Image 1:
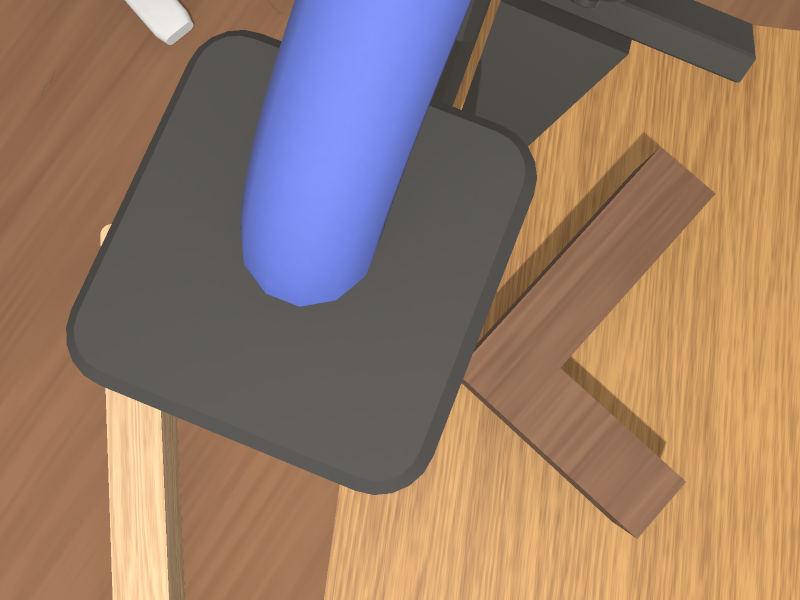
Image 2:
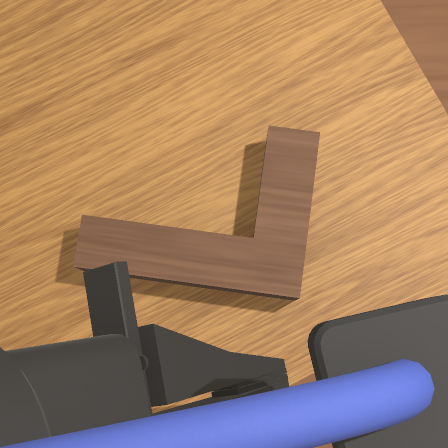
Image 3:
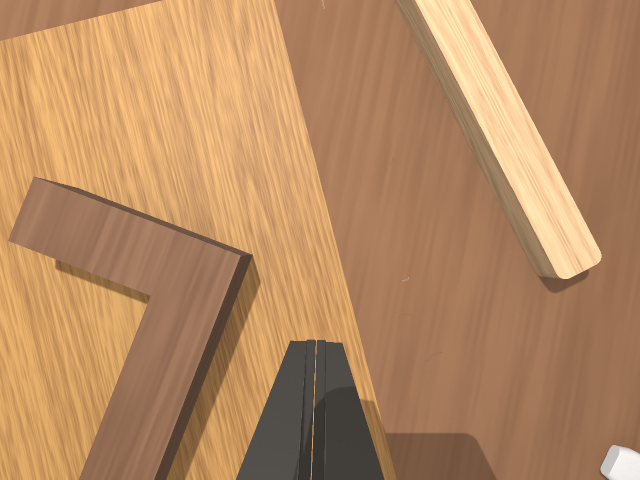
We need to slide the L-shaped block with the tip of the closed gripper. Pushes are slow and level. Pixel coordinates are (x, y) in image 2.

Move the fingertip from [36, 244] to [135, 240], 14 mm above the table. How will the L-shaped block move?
It slides along with almost no turn.
